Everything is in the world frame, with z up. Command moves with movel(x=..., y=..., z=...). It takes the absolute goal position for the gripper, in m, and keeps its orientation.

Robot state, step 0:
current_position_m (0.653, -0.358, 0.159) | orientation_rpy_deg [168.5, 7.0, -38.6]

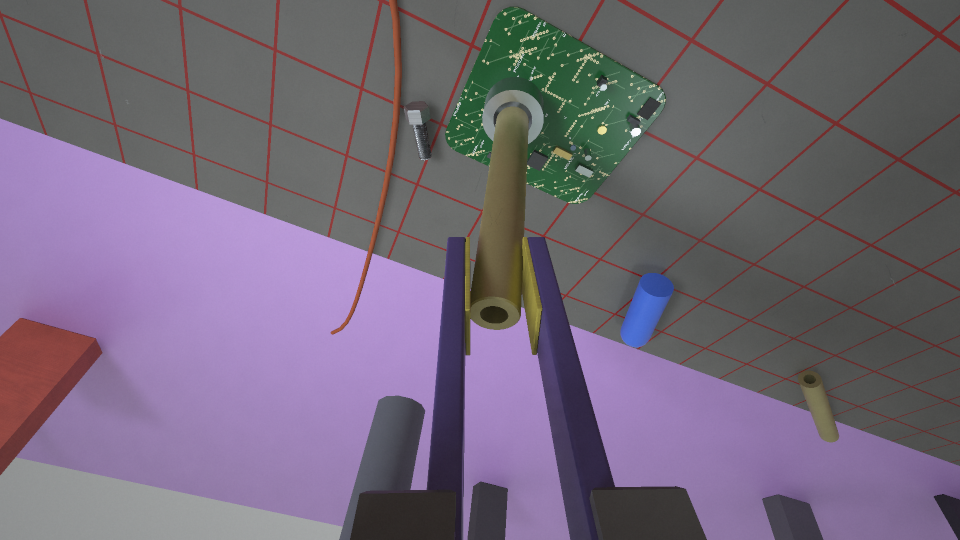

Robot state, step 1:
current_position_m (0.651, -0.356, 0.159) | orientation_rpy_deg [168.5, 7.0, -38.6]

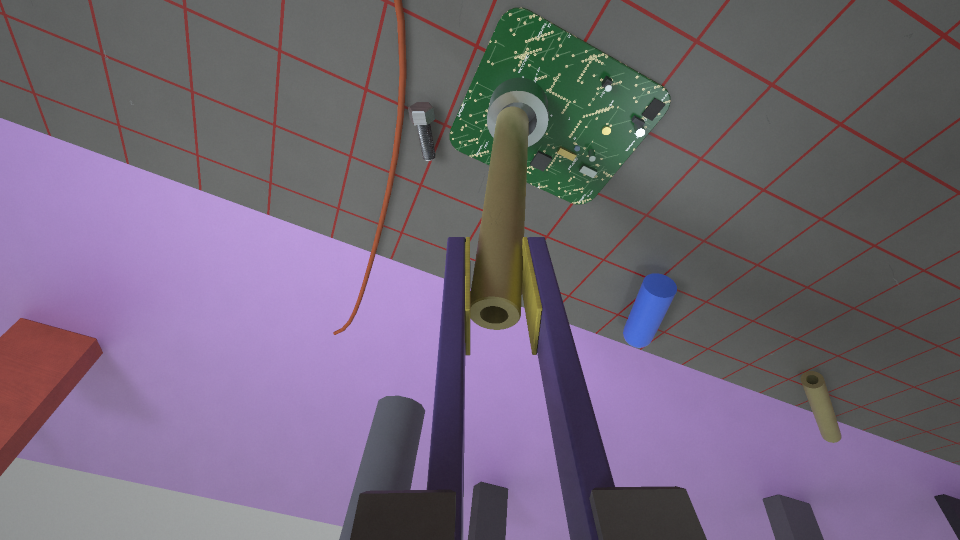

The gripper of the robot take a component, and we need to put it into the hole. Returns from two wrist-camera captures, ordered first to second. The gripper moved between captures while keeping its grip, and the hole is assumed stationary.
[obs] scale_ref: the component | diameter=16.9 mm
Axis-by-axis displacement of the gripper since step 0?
(-0.002, 0.002, 0.000)
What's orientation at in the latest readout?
[168.5, 7.0, -38.6]
